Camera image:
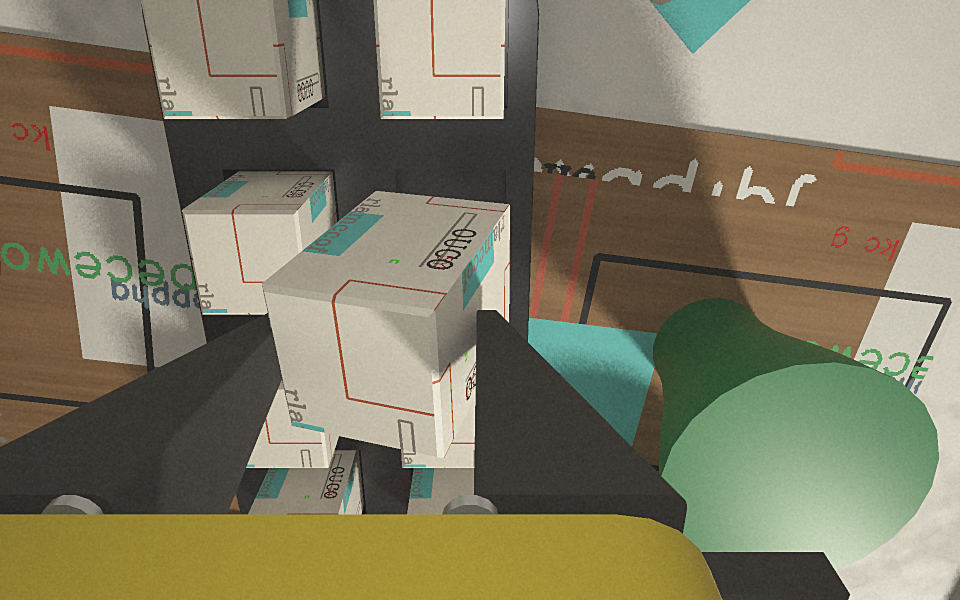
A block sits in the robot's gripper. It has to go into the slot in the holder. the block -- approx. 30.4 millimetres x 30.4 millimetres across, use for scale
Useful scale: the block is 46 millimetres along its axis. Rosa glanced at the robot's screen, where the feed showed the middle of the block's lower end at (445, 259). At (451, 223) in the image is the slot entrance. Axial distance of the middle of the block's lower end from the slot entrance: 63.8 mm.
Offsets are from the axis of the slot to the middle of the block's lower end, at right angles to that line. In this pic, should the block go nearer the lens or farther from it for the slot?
Farther
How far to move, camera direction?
11.8 mm away from the camera.
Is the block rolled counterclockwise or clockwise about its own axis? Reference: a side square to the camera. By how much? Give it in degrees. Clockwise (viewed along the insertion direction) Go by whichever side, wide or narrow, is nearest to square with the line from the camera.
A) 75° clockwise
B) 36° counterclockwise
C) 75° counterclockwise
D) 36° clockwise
B
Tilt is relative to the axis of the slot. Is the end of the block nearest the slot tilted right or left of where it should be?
right
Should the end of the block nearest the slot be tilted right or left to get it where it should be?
left
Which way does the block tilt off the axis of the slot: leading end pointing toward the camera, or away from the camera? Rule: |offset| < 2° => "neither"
toward
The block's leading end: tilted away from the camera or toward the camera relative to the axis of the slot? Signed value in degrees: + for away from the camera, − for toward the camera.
-9
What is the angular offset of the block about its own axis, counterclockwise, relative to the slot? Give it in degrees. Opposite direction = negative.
0
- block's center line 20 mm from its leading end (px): (411, 302)
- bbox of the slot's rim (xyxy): [393, 169, 506, 273]
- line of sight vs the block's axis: 34°
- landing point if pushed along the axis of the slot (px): (455, 187)
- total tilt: 18°
